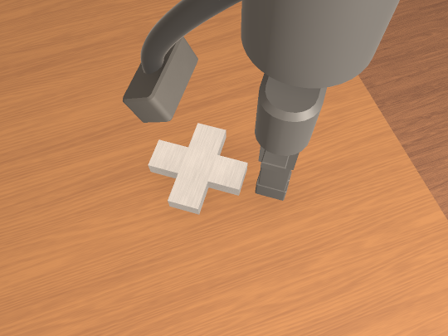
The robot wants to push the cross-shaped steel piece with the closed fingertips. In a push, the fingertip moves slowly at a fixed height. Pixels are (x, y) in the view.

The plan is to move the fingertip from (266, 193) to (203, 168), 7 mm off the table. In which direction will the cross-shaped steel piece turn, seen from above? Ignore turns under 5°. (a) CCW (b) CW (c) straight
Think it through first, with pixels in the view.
In the view, it goes mostly left.
The center of mass is at (198, 167).
The push's line passes through the center of mass.
Pushing left, through the center of mass, slides it with almost no turn.
Answer: c
